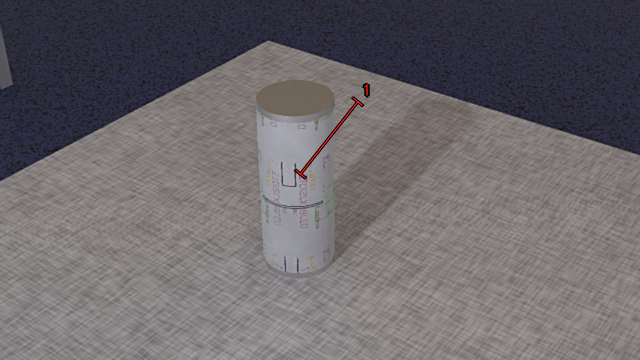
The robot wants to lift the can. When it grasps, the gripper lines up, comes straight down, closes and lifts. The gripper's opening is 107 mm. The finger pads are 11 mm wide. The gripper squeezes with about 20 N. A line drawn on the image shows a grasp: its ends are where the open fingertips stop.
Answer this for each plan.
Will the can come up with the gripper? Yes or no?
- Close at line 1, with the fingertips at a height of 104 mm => No
